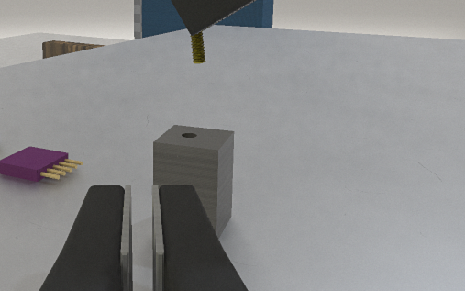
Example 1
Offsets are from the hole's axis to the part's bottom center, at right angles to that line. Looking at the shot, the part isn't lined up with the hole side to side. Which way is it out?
Right
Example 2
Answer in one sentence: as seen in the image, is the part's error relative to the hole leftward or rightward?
Its error is rightward.
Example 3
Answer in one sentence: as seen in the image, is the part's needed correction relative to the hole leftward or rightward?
Its needed correction is leftward.
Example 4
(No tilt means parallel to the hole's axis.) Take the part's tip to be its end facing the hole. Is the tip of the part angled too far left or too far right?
Too far right
